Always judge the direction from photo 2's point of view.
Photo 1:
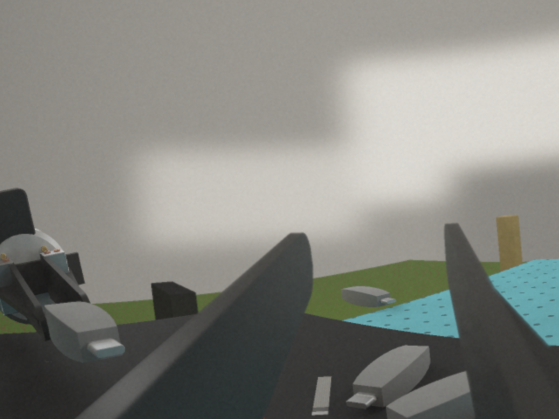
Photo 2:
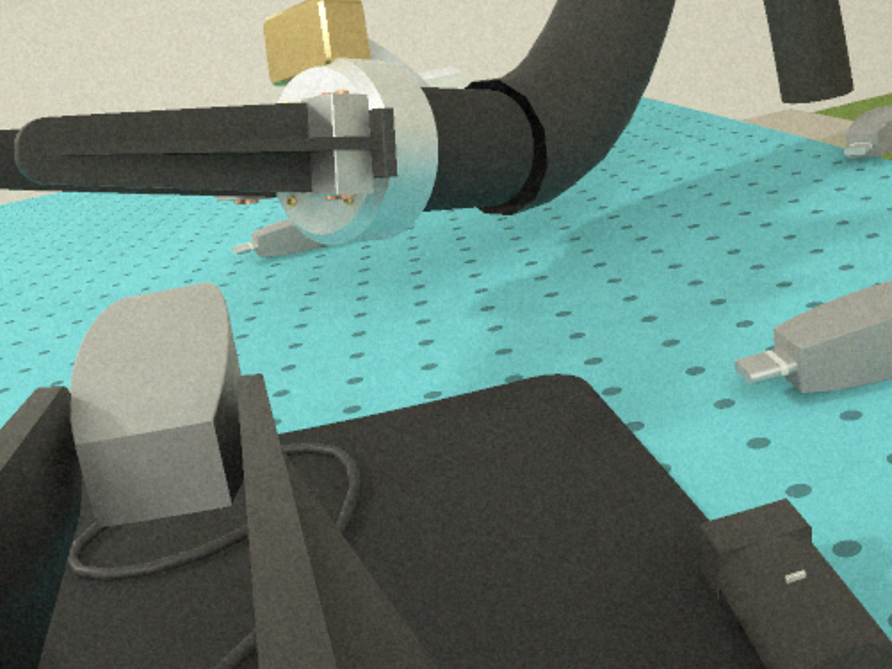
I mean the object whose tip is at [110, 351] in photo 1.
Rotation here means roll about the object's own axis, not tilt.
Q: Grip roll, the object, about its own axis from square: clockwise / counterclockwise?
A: counterclockwise

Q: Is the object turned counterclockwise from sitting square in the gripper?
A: yes

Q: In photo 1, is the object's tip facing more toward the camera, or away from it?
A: toward
